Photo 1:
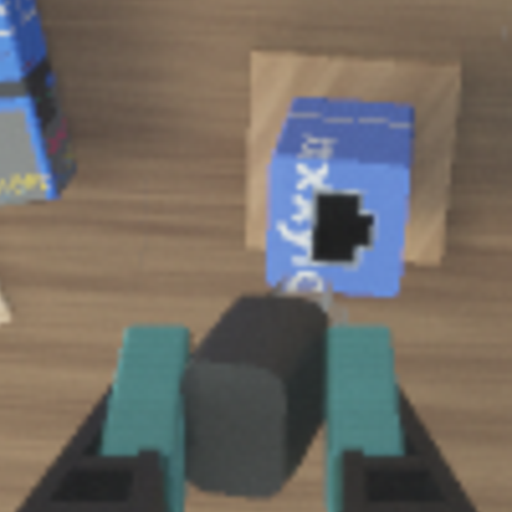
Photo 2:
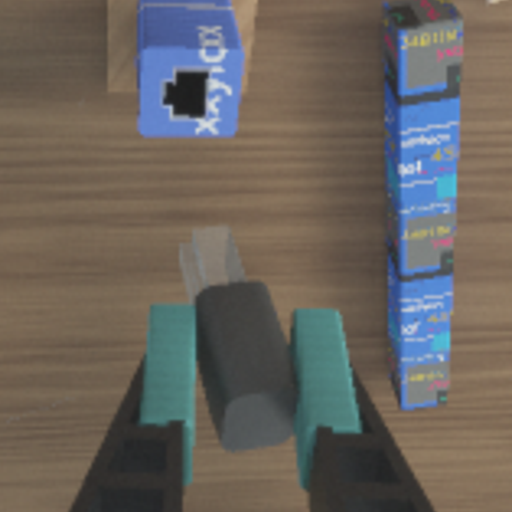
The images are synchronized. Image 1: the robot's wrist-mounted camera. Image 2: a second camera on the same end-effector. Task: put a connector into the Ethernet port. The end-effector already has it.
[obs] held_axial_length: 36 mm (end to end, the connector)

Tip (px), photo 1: (308, 317)
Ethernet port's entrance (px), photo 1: (335, 228)
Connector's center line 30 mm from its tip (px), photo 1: (246, 410)
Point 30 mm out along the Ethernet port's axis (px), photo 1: (319, 311)
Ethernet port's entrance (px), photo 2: (190, 93)
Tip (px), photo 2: (208, 247)
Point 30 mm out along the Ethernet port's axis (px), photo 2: (201, 177)
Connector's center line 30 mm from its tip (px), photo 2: (250, 389)
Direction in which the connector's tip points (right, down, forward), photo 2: [-0.18, -0.64, 0.75]
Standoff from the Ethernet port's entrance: 44 mm
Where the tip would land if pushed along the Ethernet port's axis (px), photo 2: (190, 115)
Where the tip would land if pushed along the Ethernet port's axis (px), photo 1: (334, 194)

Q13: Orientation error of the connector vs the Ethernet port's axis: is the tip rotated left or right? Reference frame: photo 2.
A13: Left

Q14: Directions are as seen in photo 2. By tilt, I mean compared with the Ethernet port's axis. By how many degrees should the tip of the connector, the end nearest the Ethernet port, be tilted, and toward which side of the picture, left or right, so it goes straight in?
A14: 7° to the right

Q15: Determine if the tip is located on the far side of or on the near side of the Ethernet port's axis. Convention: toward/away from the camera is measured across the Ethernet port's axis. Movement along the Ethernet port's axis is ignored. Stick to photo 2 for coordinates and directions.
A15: Far side

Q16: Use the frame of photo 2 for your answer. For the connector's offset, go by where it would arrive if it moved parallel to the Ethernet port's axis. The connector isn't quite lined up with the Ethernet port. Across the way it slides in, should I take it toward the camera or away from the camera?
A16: toward

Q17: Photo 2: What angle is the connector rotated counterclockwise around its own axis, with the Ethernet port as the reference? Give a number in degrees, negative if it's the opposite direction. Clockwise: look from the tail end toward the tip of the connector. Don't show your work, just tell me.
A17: 3

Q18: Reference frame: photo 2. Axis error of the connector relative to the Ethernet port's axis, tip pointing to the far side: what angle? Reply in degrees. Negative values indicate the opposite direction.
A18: -7

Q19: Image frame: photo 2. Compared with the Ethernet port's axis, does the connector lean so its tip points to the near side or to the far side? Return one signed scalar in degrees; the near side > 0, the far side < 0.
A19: 7
